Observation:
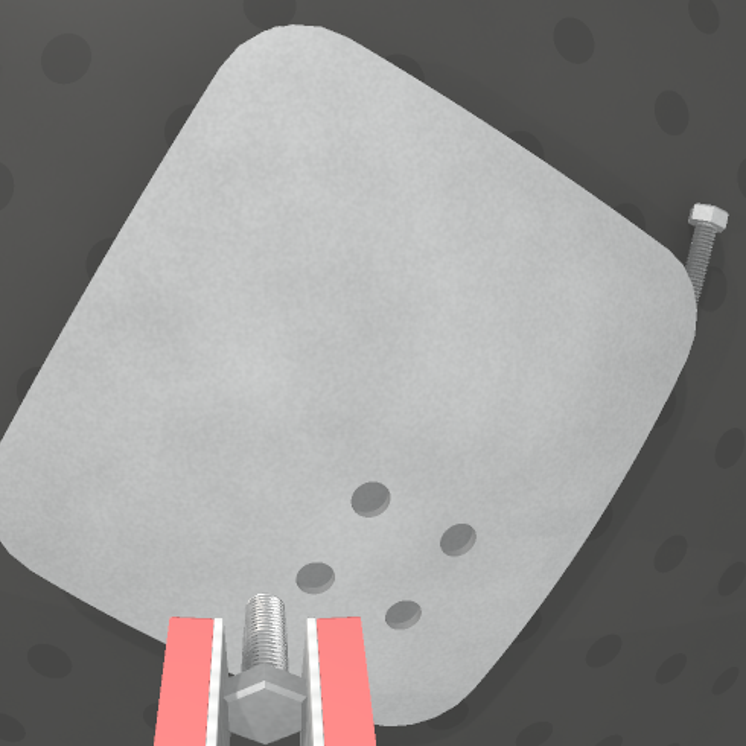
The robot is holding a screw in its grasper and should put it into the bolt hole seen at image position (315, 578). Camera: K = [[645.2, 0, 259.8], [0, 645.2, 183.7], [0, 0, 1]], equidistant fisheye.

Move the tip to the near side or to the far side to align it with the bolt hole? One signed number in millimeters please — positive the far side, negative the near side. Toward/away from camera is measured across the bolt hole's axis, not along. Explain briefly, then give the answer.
Tip at (265, 608), bolt hole at (315, 578)
Gap along the axis ≈ 25.8 mm
Pushed straight in, it lands at (259, 523)
Its miss has a component of 61.8 px to the near side
Scale that way ≈ 5.19 px/mm
Offset = 61.8 / 5.19 = 11.9 mm
=> 11.9
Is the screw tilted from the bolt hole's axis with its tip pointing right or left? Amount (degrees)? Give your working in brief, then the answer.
Tip at (265, 608)
20 mm back along its center line: (265, 708)
If it were straight, that would be at (272, 710)
The difference has a component of 6.5 px left
At about 10.51 px/mm, that's 6.5 / 10.51 = 0.6 mm
Its back end leans asin(0.6 / 20) = 2° that way, so its tip points right
=> right, 2°
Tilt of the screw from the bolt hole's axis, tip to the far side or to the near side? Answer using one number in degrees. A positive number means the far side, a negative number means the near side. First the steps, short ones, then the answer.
If it were straight, the screw would be seen about 33° from end-on
It's seen about 32° from end-on
Its back end leans 33 - 32 = 1° to the near side, so its tip points to the far side
=> 1
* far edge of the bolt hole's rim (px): (317, 593)
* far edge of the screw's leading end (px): (267, 623)
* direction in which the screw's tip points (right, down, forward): [0.01, 0.10, 1.00]
